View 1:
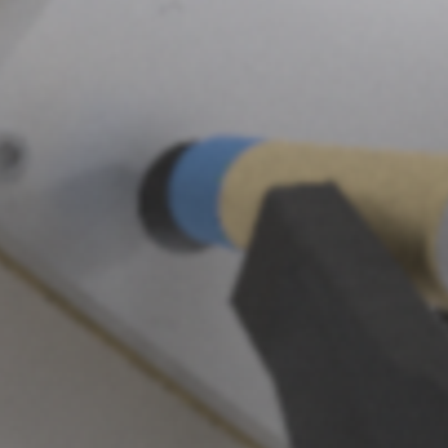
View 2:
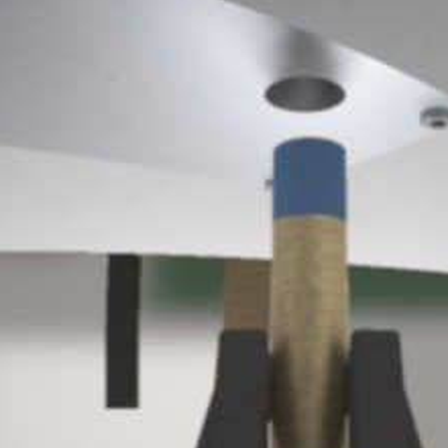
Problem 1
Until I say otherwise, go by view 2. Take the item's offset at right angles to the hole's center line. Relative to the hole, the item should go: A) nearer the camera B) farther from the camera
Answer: A
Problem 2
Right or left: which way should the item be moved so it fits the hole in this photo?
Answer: left
